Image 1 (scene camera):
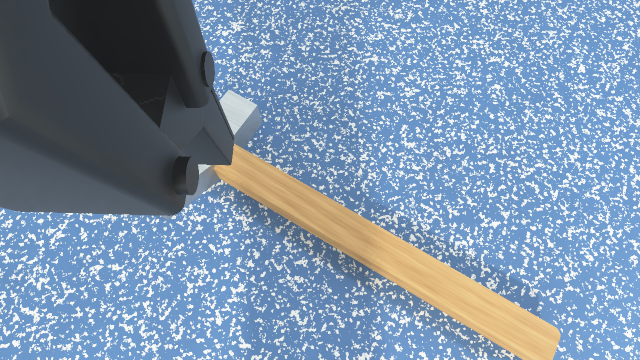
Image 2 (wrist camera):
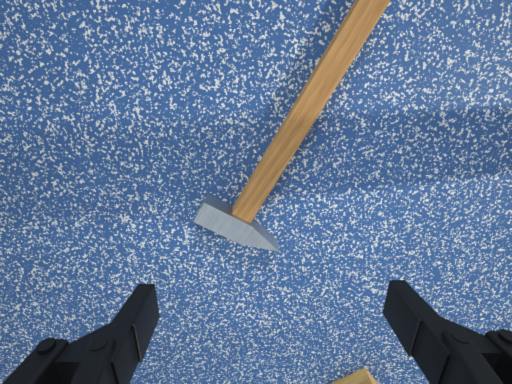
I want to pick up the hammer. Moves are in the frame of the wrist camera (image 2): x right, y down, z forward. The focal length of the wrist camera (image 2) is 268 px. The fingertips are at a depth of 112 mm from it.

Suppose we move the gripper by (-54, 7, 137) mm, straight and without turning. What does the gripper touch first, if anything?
Nothing
